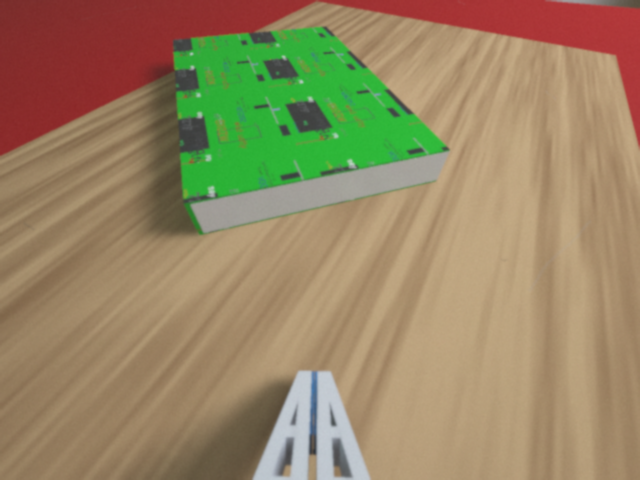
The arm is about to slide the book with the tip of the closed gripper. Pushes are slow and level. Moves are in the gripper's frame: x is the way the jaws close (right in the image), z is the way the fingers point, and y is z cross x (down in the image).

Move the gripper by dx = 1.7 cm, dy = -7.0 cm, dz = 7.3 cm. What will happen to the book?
It slides, and turns counterclockwise by about 5° (seen from above).
